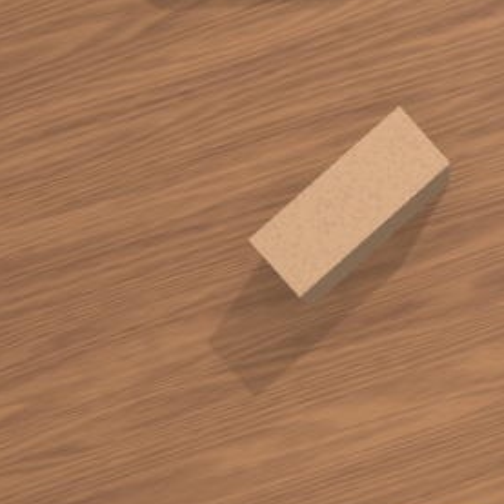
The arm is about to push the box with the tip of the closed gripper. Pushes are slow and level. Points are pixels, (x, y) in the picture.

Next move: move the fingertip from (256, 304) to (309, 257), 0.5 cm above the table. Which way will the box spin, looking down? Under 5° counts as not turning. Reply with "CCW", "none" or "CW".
none
